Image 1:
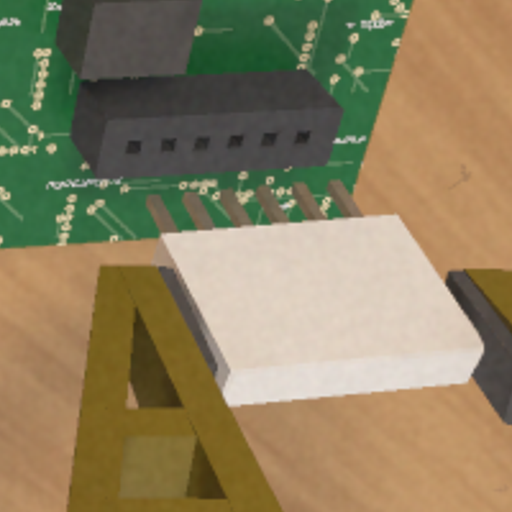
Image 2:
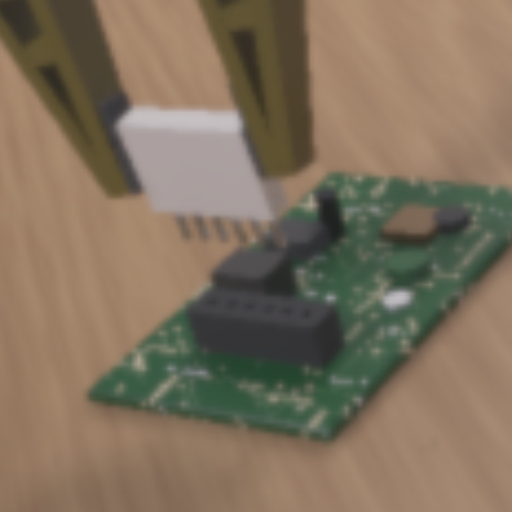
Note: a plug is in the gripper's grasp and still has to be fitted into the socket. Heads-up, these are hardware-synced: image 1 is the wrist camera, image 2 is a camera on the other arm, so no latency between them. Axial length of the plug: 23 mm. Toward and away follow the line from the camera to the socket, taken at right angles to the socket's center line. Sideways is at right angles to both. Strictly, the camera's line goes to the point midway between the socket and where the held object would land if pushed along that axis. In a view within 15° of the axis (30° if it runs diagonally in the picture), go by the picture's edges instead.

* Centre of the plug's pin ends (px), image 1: (243, 191)
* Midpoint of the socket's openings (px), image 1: (219, 143)
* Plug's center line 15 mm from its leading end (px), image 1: (313, 311)
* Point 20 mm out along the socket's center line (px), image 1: (316, 267)
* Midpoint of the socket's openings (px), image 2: (259, 307)
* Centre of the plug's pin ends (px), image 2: (234, 241)
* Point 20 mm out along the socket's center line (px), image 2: (227, 191)
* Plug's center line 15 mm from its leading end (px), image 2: (201, 161)
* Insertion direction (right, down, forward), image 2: [0.18, 0.84, 0.51]
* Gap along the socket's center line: 10.3 mm
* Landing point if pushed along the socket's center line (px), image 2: (251, 300)
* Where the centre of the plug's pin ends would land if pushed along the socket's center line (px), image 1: (197, 131)
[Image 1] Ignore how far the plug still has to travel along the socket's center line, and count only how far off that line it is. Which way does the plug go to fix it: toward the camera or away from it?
Away from the camera, 3.0 mm.
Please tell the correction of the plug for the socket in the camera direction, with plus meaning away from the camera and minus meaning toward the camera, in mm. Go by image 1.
+3.0 mm
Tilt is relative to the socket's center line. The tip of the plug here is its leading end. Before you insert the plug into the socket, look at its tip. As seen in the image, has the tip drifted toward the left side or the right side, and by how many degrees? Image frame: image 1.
The right side, 5 degrees
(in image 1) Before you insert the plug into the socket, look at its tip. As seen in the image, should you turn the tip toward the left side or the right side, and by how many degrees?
The left side, 5 degrees
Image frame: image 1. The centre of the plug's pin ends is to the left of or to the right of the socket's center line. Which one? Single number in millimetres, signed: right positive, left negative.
-1.0
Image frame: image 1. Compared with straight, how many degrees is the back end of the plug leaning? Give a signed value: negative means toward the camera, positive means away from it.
+6°
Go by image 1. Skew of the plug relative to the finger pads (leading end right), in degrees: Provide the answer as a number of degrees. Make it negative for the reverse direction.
-9
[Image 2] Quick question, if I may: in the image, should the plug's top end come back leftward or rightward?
It should come back 6° rightward.
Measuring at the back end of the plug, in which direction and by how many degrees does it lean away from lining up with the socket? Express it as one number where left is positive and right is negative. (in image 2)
+6°
